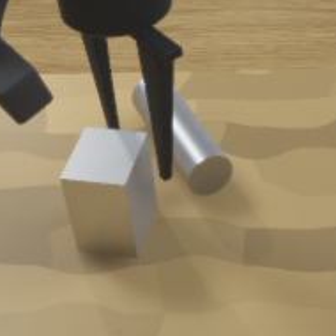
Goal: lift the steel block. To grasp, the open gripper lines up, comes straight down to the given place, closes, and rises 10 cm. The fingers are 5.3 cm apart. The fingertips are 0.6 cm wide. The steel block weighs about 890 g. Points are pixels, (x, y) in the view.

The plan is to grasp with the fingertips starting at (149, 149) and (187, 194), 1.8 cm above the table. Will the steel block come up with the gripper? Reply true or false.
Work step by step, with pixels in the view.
Way in: clear.
Between the pads: nothing. They close 1.1 cm to the side of it.
Answer: false
